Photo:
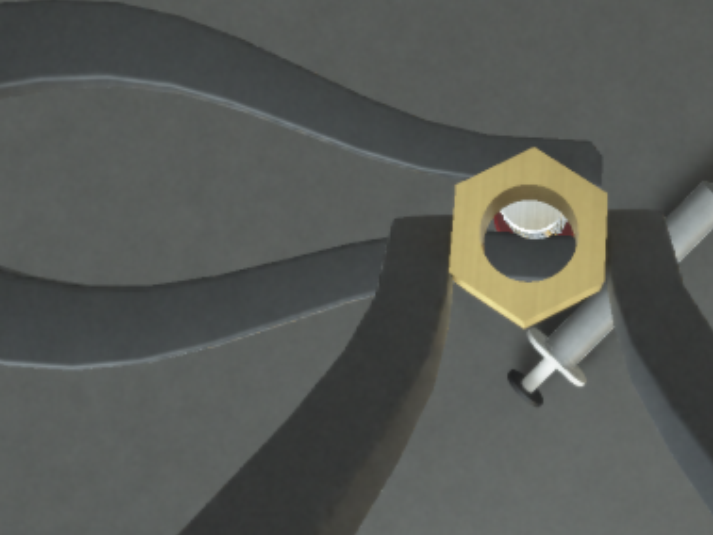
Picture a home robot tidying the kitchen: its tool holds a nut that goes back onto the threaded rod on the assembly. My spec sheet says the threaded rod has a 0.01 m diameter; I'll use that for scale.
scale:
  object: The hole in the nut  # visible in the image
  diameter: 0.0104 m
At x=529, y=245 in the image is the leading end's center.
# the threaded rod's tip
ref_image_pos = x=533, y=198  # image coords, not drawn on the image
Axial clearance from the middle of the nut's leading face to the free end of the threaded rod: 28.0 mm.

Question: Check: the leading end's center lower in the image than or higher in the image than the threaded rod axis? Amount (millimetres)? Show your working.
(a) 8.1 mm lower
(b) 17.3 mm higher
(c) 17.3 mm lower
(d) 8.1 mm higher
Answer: Leading end at x=529, y=245, threaded rod at x=533, y=198
Gap along the axis ≈ 28.0 mm
Pushed straight on, it lands at x=535, y=256
Its miss has a component of 58.5 px down in the image
Scale that way ≈ 7.21 px/mm
Offset = 58.5 / 7.21 = 8.1 mm
So: a
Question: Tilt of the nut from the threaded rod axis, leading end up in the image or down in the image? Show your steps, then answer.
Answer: Leading end at x=529, y=245
10 mm back along its center line: x=529, y=230
If it were straight, that would be at x=526, y=240
The difference has a component of 10.2 px up in the image
At about 9.74 px/mm, that's 10.2 / 9.74 = 1.0 mm
Its rear end leans asin(1.0 / 10) = 6° that way, so its leading end points down in the image
So: Down
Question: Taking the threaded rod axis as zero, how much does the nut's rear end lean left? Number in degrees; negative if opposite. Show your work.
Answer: Leading end at x=529, y=245
10 mm back along its center line: x=529, y=230
If it were straight, that would be at x=526, y=240
The difference has a component of 2.6 px right
At about 9.73 px/mm, that's 2.6 / 9.73 = 0.3 mm
Its rear end leans asin(0.3 / 10) = 2° that way, so its leading end points left
So: -2
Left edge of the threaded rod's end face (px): x=498, y=198
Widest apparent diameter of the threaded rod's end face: 69 px
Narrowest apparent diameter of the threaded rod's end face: 68 px
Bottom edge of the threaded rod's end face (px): x=533, y=232
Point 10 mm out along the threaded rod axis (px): x=530, y=190
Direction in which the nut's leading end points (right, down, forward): [0.01, 0.25, 0.97]
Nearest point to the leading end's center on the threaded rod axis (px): x=526, y=173
